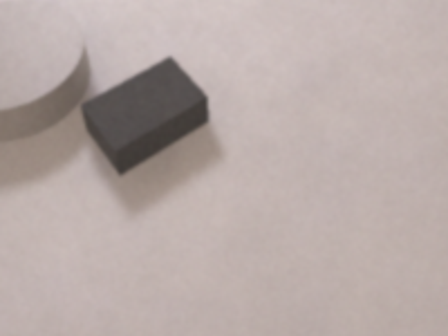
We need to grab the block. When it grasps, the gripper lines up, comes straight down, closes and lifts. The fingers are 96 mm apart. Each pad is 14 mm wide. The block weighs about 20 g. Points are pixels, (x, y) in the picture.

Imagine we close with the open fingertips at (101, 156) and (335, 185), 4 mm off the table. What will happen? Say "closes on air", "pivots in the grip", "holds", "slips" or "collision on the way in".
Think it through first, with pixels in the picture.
Way in: a finger hits the block at (102, 122).
Answer: collision on the way in
